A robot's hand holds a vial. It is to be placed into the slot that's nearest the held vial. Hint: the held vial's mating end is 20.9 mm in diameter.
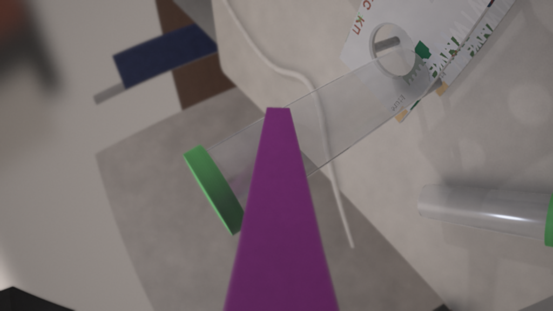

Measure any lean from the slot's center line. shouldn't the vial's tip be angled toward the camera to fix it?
no

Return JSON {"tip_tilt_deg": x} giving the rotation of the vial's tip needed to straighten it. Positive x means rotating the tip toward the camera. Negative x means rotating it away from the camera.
{"tip_tilt_deg": -3.2}

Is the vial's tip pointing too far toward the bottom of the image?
No

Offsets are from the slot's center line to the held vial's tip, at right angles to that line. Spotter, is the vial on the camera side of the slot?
Yes

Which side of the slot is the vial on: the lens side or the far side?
the lens side

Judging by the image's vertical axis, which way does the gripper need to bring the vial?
Up

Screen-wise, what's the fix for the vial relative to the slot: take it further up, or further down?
Take it further up on the screen.

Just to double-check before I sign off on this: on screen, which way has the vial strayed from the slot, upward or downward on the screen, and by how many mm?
Downward, 10.2 mm
